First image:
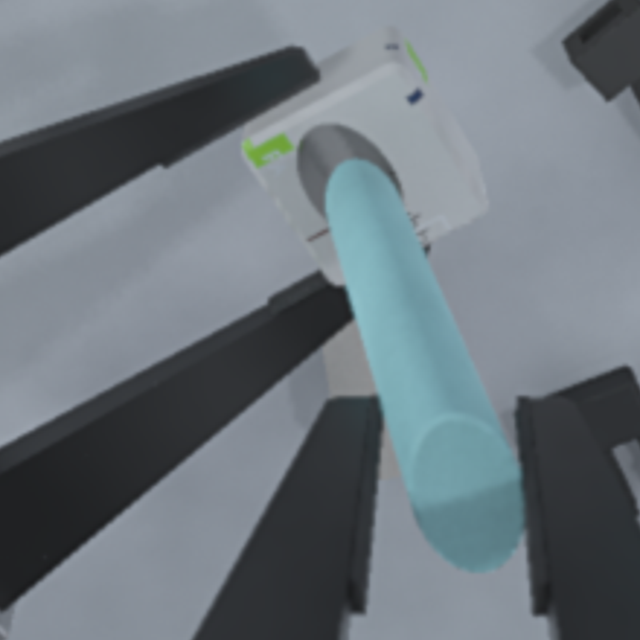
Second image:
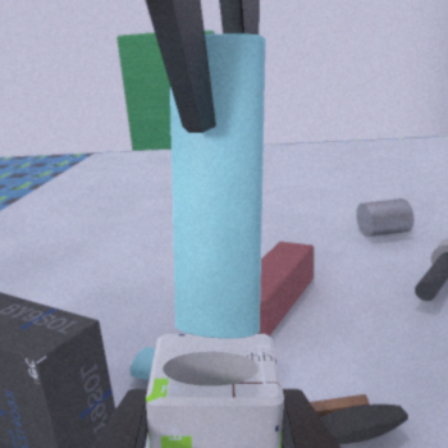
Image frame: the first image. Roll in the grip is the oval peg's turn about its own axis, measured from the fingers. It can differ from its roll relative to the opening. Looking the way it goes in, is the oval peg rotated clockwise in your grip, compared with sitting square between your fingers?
No

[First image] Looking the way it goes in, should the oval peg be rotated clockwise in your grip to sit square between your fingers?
Yes

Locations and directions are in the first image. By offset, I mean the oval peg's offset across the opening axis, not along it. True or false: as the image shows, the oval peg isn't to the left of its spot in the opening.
True

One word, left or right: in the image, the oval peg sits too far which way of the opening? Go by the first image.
right

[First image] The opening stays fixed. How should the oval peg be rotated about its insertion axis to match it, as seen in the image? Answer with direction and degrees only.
counterclockwise 13 degrees

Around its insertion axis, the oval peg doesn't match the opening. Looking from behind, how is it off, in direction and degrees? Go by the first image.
Clockwise by 13°

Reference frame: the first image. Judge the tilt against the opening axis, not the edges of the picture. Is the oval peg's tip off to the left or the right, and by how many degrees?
The left, 8°

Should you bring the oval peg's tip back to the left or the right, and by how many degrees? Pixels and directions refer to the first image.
The right, 8°

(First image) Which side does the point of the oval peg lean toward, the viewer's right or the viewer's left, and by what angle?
The viewer's left, 8°

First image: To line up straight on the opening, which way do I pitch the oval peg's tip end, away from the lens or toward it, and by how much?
Toward the lens, 4°

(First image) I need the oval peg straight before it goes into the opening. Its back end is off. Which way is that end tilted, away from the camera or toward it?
Toward the camera.

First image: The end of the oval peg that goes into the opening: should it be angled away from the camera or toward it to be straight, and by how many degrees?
Toward the camera, 4°
